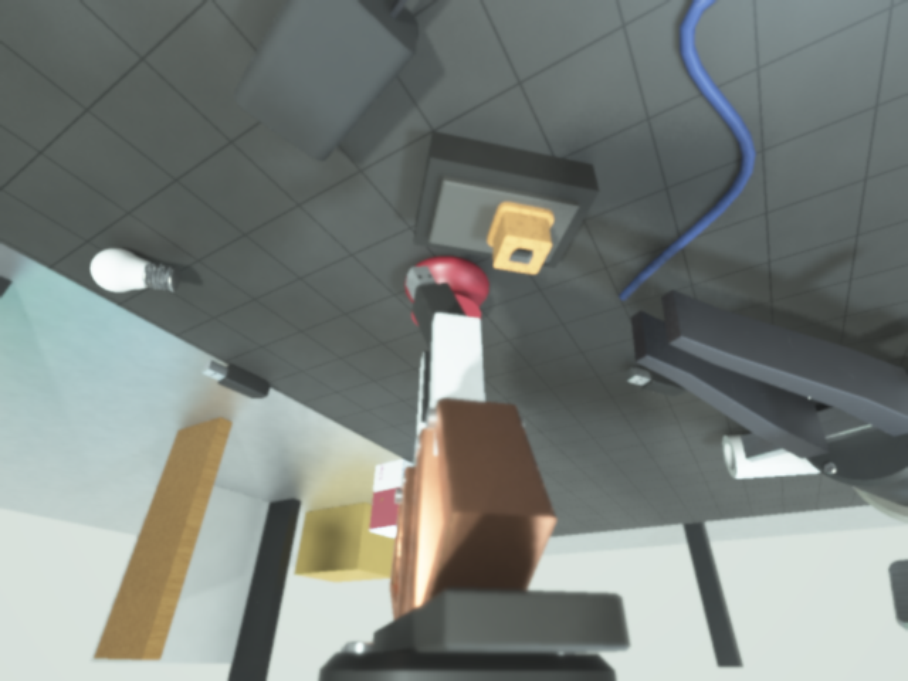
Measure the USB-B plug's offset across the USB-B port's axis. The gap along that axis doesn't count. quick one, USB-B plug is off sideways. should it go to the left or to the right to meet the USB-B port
to the right
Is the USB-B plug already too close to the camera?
Yes
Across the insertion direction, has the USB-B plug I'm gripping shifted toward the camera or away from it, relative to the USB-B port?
It has shifted toward the camera.
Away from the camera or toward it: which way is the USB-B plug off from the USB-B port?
toward
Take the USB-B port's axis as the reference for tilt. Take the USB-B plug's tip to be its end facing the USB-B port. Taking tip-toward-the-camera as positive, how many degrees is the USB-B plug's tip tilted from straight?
-7 degrees
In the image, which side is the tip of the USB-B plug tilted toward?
Left
